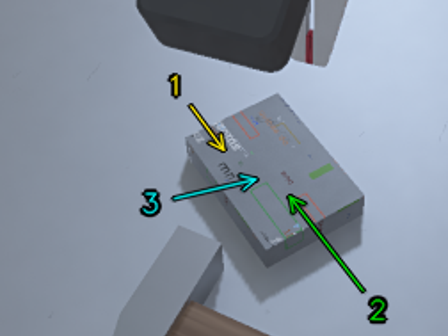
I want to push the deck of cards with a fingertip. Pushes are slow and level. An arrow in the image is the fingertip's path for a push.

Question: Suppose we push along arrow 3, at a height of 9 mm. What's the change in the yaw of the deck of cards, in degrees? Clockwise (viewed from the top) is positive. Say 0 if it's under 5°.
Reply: 0
